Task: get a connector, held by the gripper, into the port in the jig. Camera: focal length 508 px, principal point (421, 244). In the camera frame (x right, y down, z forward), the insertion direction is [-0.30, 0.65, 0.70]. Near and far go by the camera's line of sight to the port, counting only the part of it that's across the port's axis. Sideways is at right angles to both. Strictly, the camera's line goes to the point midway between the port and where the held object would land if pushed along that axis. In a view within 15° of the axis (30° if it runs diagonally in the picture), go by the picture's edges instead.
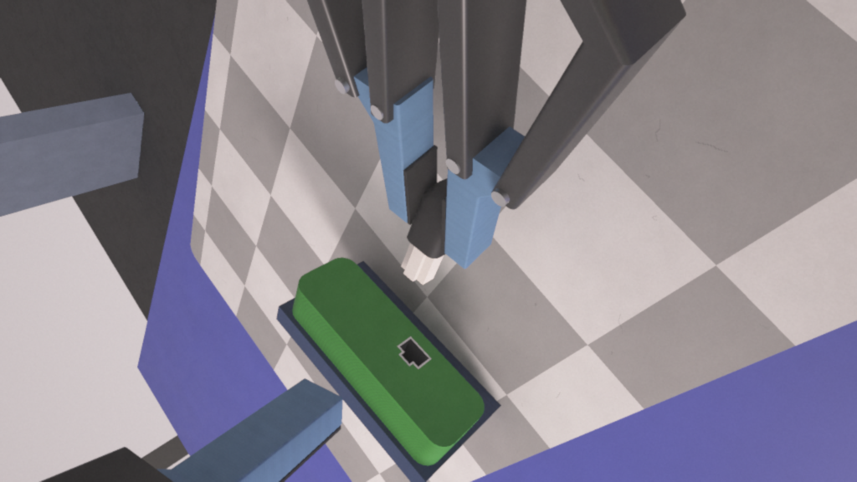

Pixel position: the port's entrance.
(414, 352)

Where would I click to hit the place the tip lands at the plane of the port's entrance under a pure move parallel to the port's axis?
(389, 330)

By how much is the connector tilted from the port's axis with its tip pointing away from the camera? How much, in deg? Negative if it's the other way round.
-8.7

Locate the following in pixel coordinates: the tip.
(417, 272)

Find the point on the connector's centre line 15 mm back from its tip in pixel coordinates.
(429, 243)

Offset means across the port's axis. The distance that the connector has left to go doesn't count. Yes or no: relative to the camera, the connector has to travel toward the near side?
Yes

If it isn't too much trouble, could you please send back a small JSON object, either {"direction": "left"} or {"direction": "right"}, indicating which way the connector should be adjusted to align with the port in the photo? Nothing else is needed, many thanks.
{"direction": "right"}

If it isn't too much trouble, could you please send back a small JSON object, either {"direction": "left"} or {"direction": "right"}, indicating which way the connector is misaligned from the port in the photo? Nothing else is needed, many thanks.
{"direction": "left"}

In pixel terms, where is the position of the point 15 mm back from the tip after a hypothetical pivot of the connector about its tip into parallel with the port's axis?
(429, 248)
